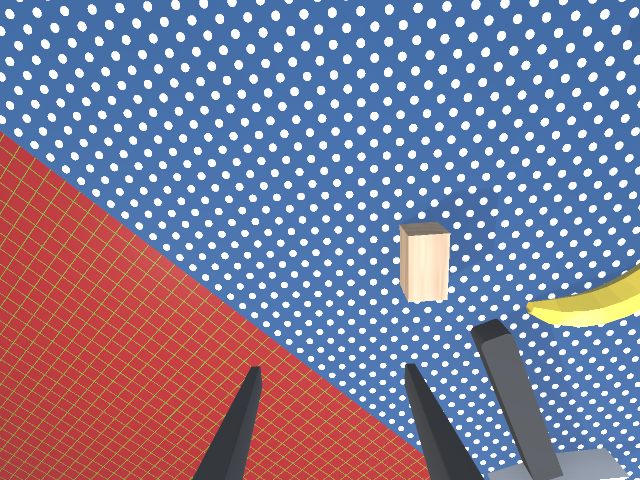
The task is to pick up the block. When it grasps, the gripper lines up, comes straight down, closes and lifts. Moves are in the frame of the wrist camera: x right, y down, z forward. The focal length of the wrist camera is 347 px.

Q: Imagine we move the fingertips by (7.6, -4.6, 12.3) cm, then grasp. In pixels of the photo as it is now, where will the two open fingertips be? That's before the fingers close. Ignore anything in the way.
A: (382, 257) and (462, 255)

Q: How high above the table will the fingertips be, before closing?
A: 2.3 cm

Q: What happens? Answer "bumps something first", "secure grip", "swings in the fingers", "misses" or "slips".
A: secure grip

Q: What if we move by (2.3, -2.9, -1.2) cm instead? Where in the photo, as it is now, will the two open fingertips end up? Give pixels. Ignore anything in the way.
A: (312, 315) and (469, 311)

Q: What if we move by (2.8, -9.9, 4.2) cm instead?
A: (324, 170) and (436, 167)

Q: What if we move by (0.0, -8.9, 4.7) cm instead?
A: (275, 190) and (384, 186)

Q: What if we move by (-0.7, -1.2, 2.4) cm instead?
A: (256, 334) and (380, 331)
